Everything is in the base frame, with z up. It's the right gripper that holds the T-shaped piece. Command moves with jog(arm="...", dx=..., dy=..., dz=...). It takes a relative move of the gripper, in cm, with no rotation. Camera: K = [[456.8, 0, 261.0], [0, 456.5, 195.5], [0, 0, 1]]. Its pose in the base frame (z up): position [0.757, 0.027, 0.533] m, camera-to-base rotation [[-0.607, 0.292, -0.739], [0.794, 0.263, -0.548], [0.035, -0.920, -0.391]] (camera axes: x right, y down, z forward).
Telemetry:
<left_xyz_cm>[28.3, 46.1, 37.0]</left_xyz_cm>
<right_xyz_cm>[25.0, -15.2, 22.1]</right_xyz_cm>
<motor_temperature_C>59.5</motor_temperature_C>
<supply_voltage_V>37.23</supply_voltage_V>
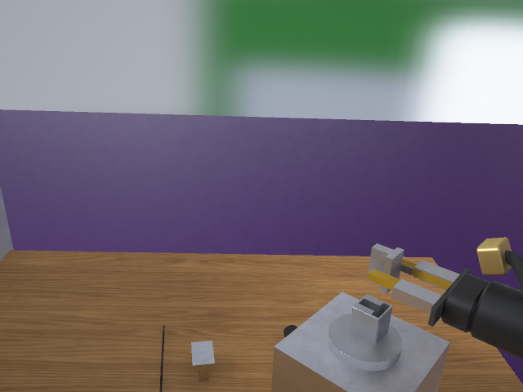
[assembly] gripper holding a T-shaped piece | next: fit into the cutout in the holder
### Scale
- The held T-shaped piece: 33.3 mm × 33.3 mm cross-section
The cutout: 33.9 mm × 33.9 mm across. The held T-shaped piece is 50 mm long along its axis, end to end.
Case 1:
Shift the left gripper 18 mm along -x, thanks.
jog(arm="left", dx=-1.8, dy=0.0, dz=0.0)
